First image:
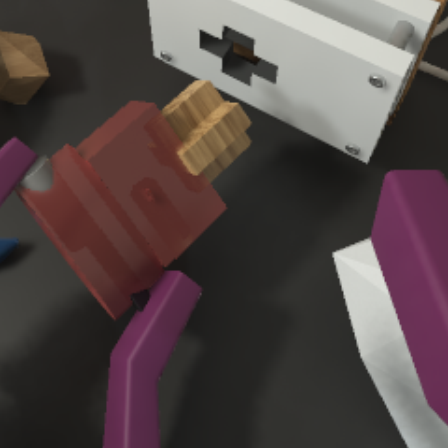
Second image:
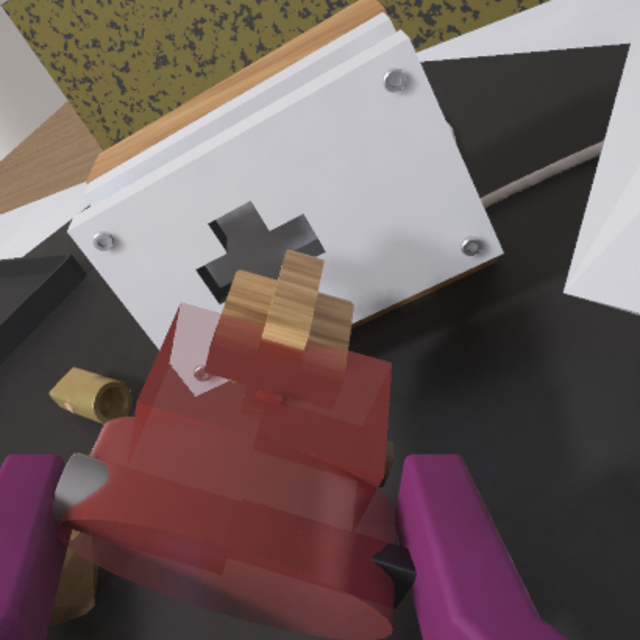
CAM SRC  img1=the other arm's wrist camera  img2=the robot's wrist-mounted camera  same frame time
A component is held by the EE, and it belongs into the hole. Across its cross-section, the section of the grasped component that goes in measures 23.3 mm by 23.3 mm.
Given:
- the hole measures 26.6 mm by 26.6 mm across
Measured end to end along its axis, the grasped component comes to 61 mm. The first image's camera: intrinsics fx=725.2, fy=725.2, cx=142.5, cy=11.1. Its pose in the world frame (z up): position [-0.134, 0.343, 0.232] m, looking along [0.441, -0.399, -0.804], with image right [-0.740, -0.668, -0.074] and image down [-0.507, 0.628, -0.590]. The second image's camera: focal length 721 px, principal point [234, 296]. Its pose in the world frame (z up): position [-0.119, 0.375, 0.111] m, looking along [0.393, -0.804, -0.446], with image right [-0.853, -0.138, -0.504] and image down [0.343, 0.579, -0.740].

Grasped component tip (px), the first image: [224, 110]
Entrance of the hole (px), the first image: [237, 56]
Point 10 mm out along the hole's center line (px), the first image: [221, 81]
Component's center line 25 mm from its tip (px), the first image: [163, 166]
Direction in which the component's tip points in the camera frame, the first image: [0.73, -0.58, 0.36]
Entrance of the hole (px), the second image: [260, 260]
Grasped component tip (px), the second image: [291, 298]
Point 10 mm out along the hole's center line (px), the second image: [261, 284]
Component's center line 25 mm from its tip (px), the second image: [269, 388]
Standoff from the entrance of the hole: 17 mm
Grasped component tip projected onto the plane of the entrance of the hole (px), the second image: [286, 257]
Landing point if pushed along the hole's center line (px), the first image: [252, 67]

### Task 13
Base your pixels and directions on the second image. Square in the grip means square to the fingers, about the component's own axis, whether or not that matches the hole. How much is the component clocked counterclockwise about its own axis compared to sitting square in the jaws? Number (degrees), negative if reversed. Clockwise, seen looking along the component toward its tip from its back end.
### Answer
-11

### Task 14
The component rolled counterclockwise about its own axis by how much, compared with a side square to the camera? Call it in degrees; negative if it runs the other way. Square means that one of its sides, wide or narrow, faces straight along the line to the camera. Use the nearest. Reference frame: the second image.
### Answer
-3

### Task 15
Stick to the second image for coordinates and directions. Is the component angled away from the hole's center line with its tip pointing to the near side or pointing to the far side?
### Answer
Near side

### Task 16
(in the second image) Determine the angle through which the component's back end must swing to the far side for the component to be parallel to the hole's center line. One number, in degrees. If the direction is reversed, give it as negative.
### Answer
-6

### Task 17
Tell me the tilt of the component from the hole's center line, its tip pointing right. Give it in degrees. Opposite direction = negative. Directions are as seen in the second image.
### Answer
13

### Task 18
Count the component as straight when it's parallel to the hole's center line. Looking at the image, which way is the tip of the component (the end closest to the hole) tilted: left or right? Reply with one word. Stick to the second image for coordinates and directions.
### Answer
right

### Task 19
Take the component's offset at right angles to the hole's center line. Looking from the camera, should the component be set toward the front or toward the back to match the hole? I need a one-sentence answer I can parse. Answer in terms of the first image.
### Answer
It should be set toward the front.

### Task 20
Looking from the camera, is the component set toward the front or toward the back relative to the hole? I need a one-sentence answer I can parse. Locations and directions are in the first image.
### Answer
It is set toward the back.
